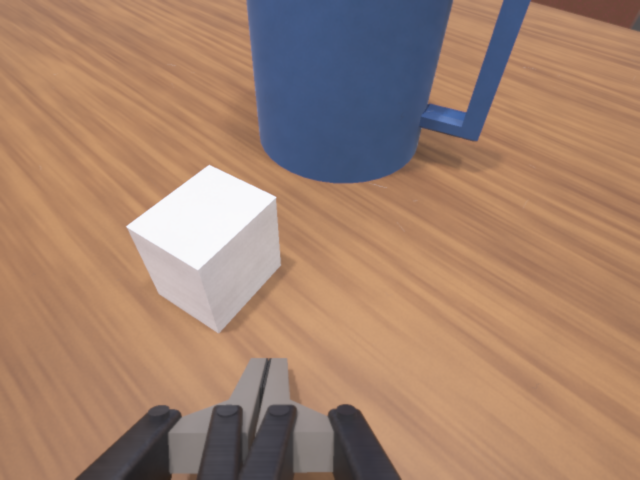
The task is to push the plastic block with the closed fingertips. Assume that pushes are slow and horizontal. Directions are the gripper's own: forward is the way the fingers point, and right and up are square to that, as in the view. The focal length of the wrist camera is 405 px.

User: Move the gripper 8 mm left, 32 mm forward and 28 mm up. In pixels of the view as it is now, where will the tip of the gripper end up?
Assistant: (256, 265)

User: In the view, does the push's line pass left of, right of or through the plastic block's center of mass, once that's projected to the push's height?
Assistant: Right of it

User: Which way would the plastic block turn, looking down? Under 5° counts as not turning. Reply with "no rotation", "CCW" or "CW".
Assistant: CCW

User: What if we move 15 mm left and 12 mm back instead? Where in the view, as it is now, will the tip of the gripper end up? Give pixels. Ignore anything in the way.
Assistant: (211, 390)

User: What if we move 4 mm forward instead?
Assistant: (270, 366)
